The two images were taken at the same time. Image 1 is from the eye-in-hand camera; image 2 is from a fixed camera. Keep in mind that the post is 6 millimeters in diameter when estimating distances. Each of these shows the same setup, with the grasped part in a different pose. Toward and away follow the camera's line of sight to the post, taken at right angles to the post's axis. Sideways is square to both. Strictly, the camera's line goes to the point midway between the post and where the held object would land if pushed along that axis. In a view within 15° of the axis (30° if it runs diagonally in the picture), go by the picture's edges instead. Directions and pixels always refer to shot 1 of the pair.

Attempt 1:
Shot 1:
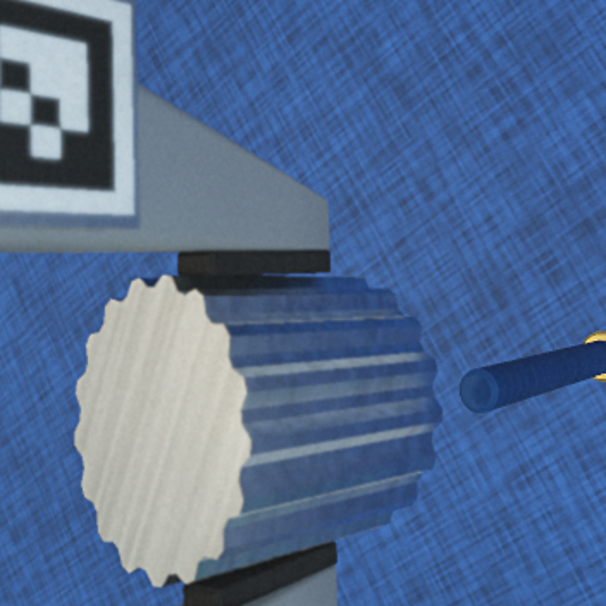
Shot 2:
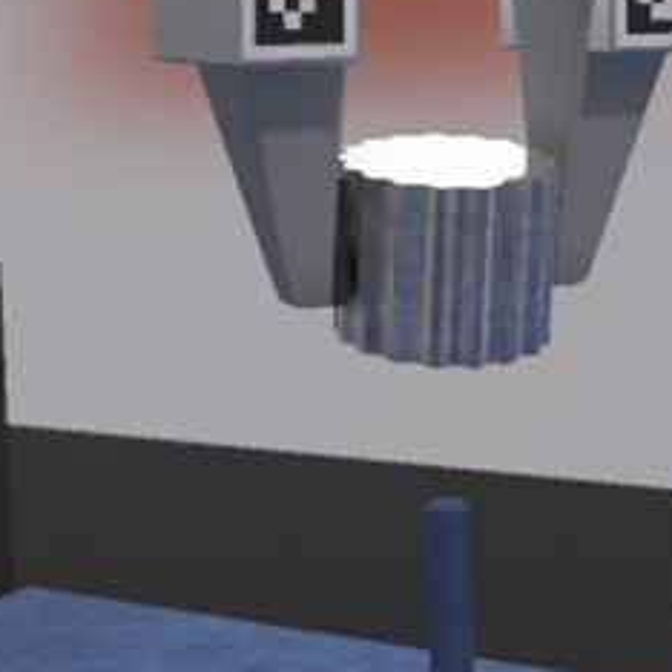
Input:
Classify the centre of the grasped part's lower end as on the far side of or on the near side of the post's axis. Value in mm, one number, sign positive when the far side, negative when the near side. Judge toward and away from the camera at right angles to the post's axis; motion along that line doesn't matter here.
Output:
2.6
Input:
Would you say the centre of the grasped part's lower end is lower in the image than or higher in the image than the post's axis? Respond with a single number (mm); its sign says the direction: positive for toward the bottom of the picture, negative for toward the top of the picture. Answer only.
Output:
-2.7
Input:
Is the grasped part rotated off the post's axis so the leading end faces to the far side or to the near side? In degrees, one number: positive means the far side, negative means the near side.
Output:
-10
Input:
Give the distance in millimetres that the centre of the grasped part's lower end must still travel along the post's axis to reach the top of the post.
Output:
23.2 mm

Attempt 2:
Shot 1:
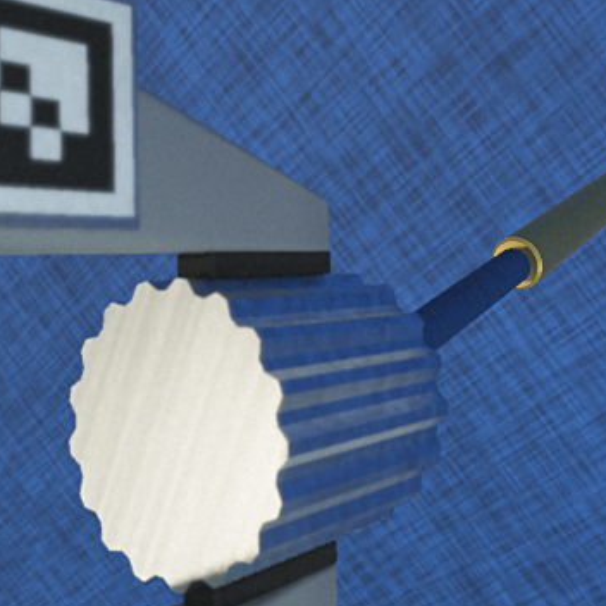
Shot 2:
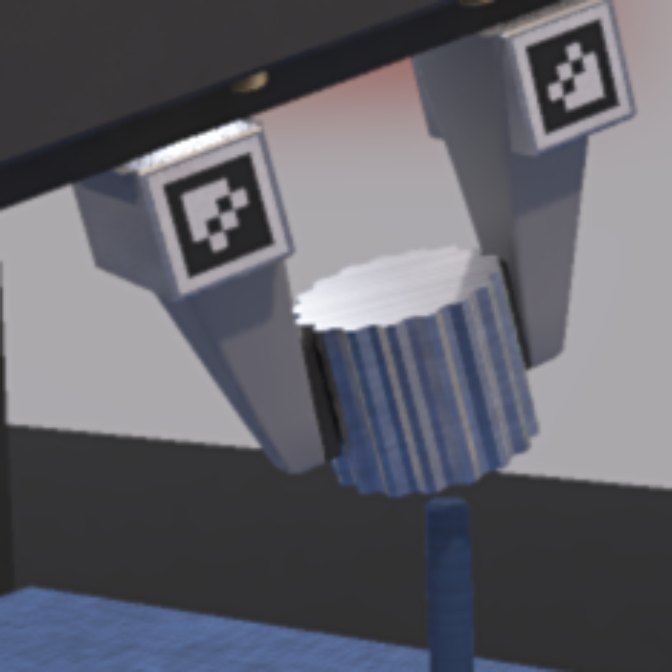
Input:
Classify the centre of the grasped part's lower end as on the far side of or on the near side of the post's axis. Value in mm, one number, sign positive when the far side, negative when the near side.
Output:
-1.8
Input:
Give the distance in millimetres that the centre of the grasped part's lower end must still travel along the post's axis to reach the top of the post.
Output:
7.1 mm

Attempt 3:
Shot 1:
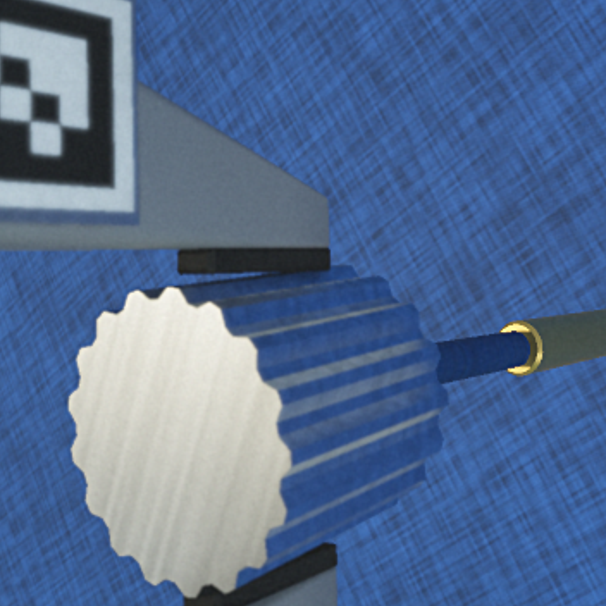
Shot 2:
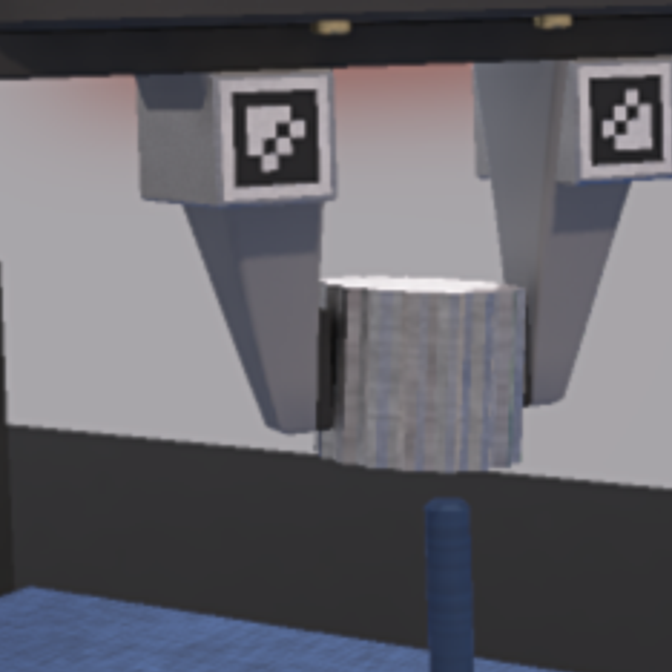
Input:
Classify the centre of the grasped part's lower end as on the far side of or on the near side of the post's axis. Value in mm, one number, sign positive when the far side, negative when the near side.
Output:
-6.9
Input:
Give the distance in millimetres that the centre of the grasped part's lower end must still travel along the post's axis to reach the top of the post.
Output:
5.1 mm
